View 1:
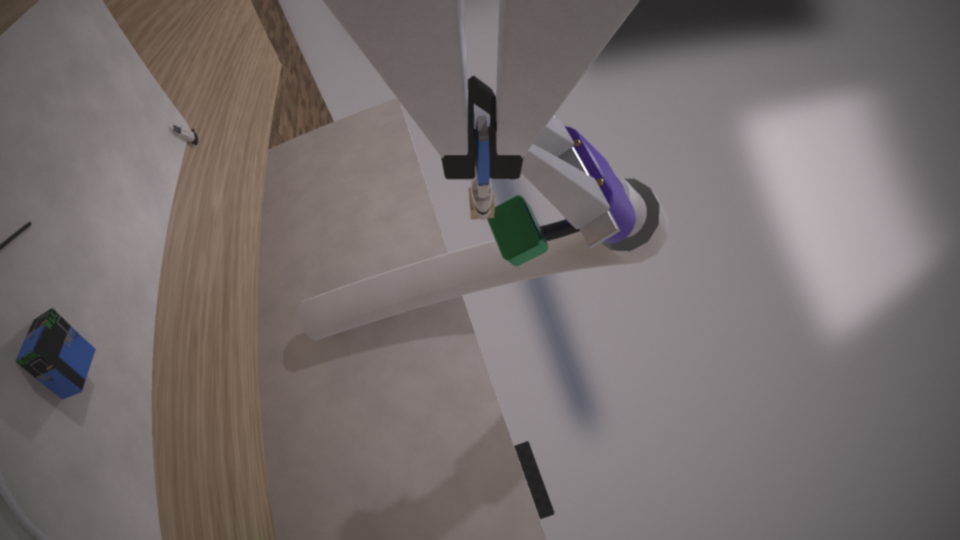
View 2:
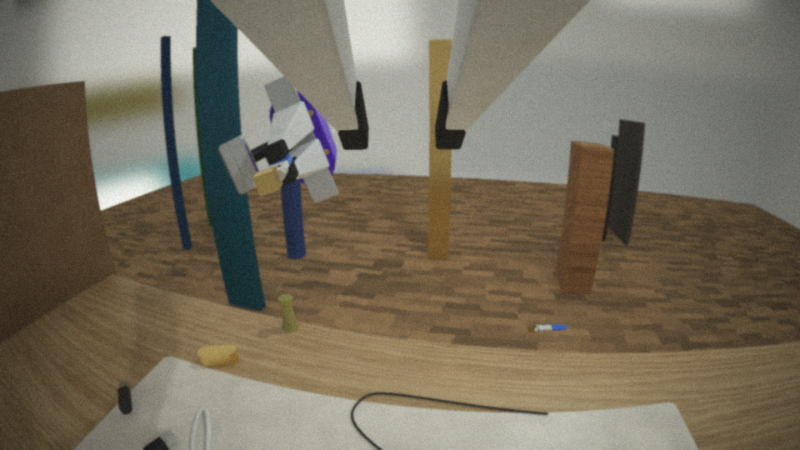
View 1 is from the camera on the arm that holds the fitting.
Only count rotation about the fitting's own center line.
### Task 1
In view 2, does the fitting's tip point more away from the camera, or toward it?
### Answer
Toward
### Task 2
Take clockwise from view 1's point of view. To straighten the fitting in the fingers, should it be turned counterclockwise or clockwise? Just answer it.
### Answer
Clockwise
